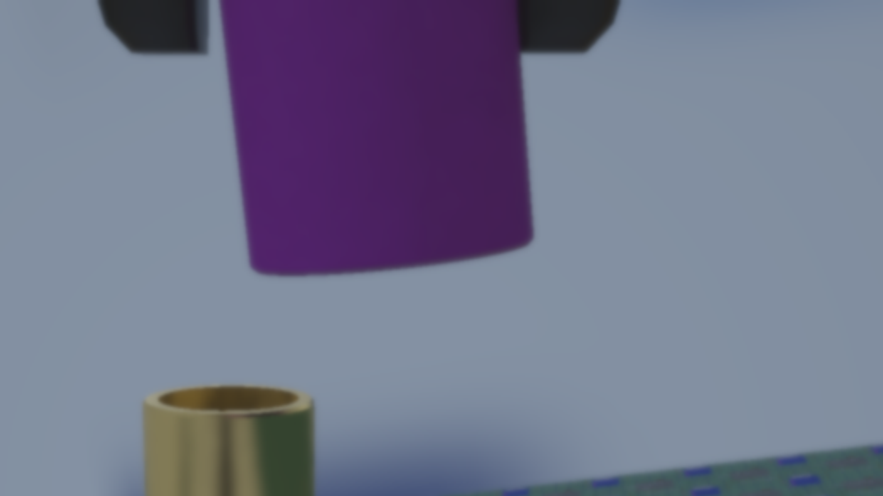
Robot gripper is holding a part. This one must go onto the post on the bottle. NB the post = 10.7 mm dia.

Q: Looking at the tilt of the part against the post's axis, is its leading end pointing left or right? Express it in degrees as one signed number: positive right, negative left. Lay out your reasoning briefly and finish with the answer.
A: Leading end at [391, 256]
10 mm back along its center line: [374, 73]
If it were straight, that would be at [393, 72]
The difference has a component of 19.4 px left
At about 18.31 px/mm, that's 19.4 / 18.31 = 1.1 mm
Its tail end leans asin(1.1 / 10) = 6° that way, so its leading end points right
=> 6
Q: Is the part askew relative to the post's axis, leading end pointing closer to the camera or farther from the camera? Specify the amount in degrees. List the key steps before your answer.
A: If it were straight, the part would be seen about 85° from end-on
It's seen about 85° from end-on
Its tail end leans 85 - 85 = 0°
=> 0 degrees
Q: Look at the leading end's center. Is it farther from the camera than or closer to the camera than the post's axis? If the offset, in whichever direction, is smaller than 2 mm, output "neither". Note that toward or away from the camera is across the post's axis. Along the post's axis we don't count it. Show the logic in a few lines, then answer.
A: Leading end at [391, 256], post at [228, 398]
Gap along the axis ≈ 9.4 mm
Pushed straight on, it lands at [389, 421]
Its miss has a component of 23.1 px closer to the camera
Scale that way ≈ 3.12 px/mm
Offset = 23.1 / 3.12 = 7.4 mm
=> Closer
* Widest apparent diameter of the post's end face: 173 px
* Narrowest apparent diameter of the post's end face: 31 px
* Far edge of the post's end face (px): [232, 383]
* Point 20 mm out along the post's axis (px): [224, 64]
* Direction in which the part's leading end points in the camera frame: [0.11, 0.97, 0.23]
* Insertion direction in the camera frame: [0.00, 0.97, 0.24]
